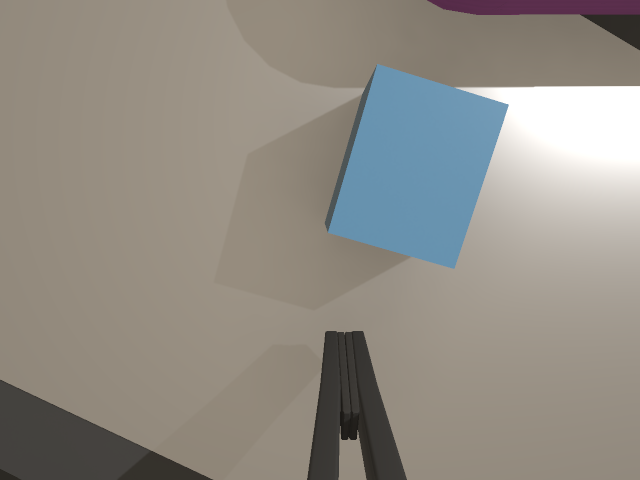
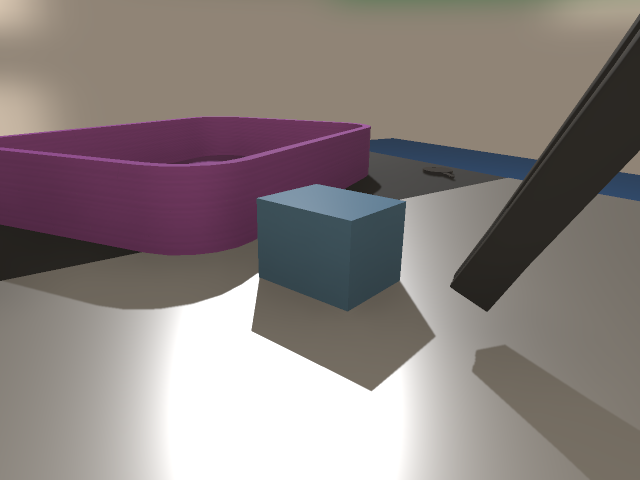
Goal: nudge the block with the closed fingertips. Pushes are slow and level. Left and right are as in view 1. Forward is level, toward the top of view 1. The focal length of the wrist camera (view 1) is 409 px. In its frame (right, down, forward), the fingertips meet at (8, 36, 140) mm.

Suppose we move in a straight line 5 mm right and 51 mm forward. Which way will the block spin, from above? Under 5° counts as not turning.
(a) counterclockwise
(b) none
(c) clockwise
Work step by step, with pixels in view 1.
The push goes from (343, 345) to (359, 196).
In view 1, it goes mostly up.
The center of mass is at (403, 172).
The push's line passes left of the center of mass.
Pushing up, left of the center of mass, turns it clockwise.
Answer: c
